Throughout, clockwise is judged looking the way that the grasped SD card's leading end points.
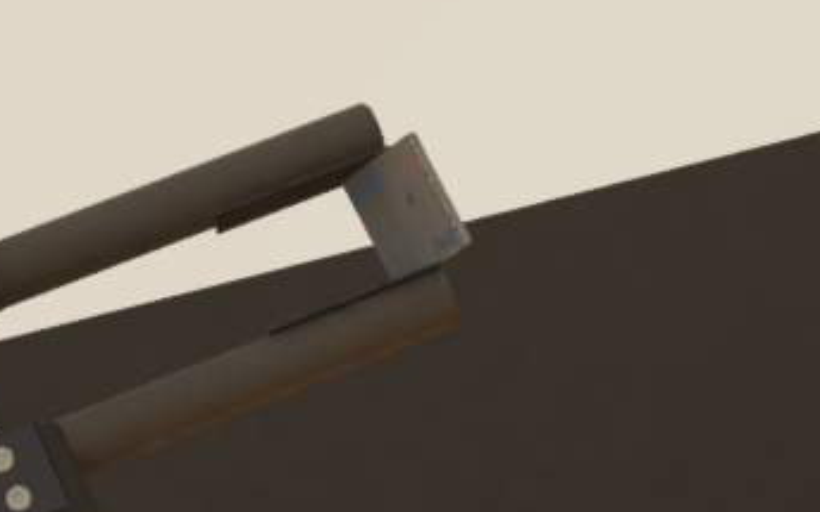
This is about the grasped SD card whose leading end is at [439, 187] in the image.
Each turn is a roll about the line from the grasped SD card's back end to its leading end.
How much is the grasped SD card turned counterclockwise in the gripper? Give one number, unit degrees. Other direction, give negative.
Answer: -5
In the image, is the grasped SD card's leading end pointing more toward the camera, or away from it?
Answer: toward
